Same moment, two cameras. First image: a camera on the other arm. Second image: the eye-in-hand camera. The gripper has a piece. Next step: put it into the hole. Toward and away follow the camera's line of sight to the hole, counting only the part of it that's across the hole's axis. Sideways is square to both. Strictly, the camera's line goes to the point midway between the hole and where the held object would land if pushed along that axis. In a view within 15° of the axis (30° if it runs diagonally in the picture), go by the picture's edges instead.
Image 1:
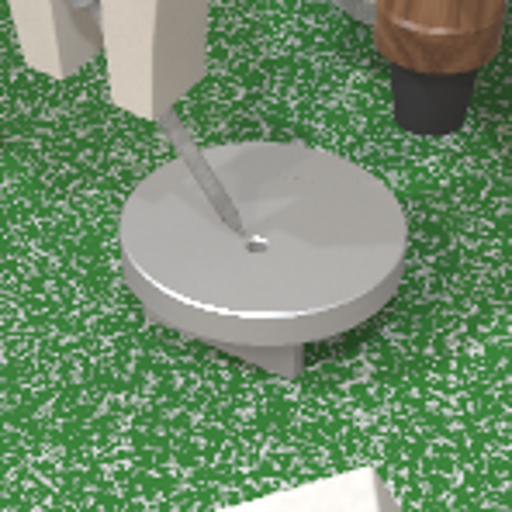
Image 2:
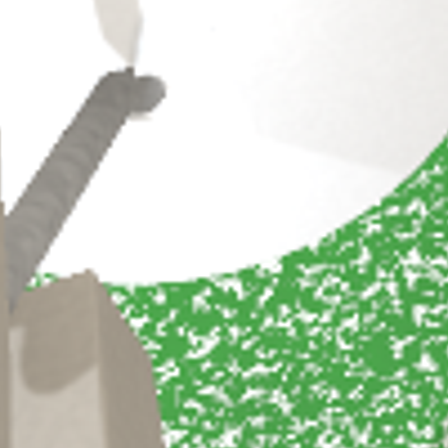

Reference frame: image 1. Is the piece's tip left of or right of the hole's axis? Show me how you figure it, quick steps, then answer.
Tip at (243, 236), hole at (256, 245)
Gap along the axis ≈ 0.3 mm
Pushed straight in, it lands at (243, 237)
Its miss has a component of 13.7 px left
Scale that way ≈ 5.58 px/mm
Offset = 13.7 / 5.58 = 2.5 mm
=> left

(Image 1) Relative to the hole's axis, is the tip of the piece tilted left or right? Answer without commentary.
right

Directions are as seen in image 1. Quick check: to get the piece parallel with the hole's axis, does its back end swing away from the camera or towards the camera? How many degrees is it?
towards, 3 degrees

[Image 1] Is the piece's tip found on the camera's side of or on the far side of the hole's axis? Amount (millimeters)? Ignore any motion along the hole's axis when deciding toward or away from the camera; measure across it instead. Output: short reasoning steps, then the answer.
Image 1: tip at (243, 236), hole at (256, 245)
Image 2: tip at (131, 70), hole at (144, 98)
Let g be the gap along the axis, d the offset away from image 1's camera, and s the offset to the right in image 1
s ≈ -2.5 mm
In image 1 it looks 1.5 mm out along the axis: 0.79 g + 0.62 d = 1.5
In image 2 it looks -2.4 mm out along the axis: 0.62 g - 0.54 d + 0.56 s = -2.4
Solving: g = 0.2 mm, d = 2.1 mm
=> far side, 2.1 mm
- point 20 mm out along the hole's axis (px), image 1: (259, 154)
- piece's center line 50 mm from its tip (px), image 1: (105, 20)
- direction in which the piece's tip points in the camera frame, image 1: [0.52, 0.72, 0.46]
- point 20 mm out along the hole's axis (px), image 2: (204, 269)
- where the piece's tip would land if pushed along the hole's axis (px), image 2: (130, 68)

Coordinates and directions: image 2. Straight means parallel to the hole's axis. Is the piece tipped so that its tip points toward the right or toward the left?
Its tip points toward the right.

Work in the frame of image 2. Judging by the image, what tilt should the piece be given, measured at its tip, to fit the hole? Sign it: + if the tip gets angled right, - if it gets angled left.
-18°

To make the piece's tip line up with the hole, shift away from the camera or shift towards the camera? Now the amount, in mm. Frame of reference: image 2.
away, 3.3 mm
